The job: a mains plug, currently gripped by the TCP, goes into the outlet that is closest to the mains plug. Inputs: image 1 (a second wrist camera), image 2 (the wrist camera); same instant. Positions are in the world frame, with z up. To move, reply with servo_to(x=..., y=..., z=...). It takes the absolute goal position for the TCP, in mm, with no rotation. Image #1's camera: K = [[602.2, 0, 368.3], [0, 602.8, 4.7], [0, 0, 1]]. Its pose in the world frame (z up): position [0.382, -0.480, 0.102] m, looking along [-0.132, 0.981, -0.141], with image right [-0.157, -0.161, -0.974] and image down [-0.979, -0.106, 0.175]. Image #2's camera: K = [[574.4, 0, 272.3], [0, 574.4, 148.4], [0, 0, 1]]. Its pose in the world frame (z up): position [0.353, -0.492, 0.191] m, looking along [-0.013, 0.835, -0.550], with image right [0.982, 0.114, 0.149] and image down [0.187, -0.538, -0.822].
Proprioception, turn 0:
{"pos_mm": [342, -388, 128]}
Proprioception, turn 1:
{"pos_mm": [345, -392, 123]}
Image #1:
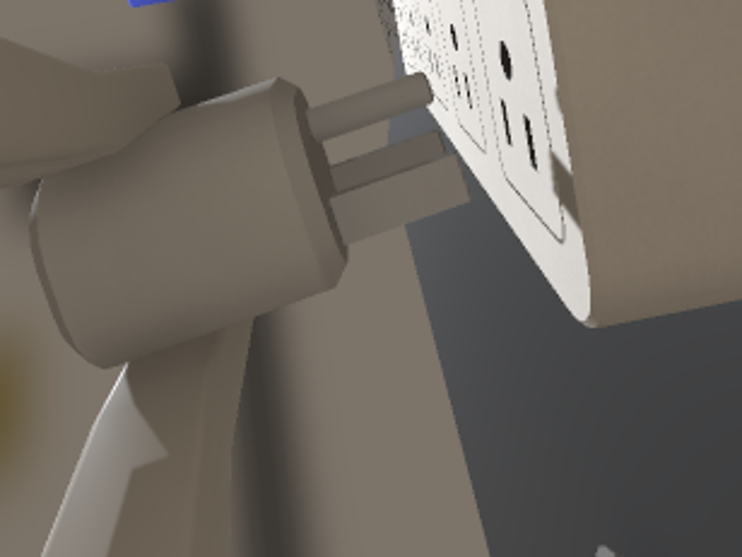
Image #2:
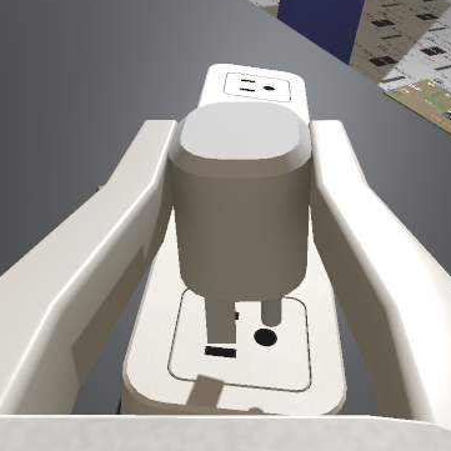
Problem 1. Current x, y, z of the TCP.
[345, -392, 123]
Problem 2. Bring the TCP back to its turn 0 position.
servo_to(x=342, y=-388, z=128)
